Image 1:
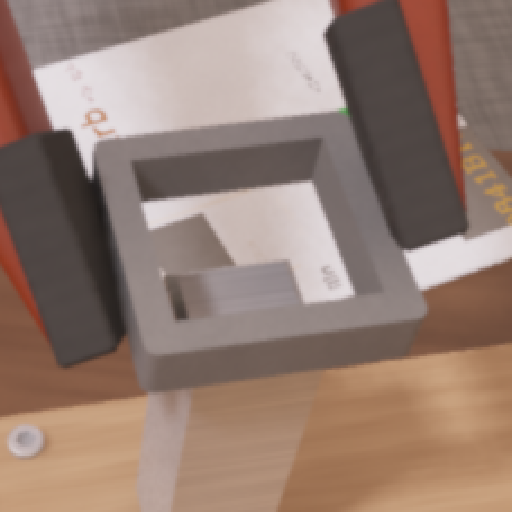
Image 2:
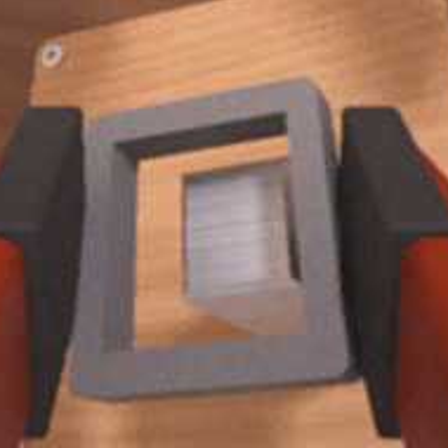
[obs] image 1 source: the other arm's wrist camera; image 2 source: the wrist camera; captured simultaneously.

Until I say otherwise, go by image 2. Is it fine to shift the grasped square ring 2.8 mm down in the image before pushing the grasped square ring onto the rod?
Not yet. That move goes the wrong way. Move the grasped square ring 2.8 mm up in the image. Then slide it straight on.
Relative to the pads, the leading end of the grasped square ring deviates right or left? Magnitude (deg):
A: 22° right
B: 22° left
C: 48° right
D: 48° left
A
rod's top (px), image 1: (244, 312)
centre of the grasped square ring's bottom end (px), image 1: (243, 267)
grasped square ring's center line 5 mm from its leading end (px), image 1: (250, 236)
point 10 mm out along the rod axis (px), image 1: (258, 251)
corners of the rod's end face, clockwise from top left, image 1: (176, 275), (284, 261), (315, 351), (203, 367)
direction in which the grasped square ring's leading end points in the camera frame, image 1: [-0.01, 0.54, 0.84]
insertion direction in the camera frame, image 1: [-0.02, 0.54, 0.84]
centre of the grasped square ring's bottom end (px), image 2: (222, 242)
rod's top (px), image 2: (234, 224)
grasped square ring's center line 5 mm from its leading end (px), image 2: (204, 231)
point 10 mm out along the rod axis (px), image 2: (200, 200)
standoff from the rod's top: 4.0 mm
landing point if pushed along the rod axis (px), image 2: (235, 250)
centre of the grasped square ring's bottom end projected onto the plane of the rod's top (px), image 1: (238, 291)
